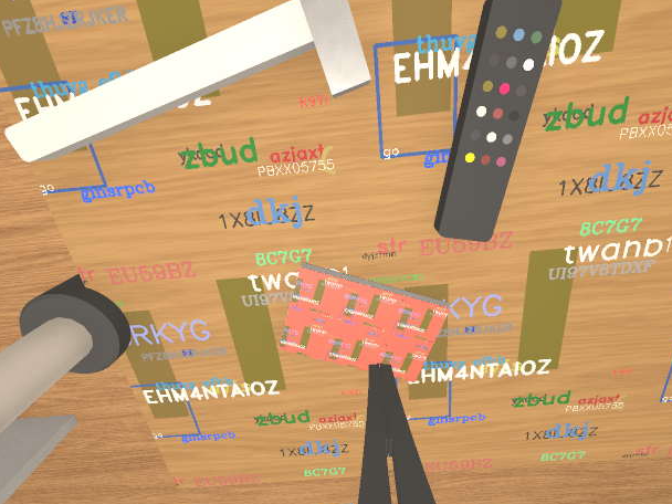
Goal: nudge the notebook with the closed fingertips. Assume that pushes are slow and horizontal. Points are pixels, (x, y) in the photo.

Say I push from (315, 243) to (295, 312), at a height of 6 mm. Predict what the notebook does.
It slides, and turns counterclockwise by about 25° (seen from above).

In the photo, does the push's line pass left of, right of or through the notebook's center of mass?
Left of it

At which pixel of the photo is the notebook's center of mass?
(361, 325)

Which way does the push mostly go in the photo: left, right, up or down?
down
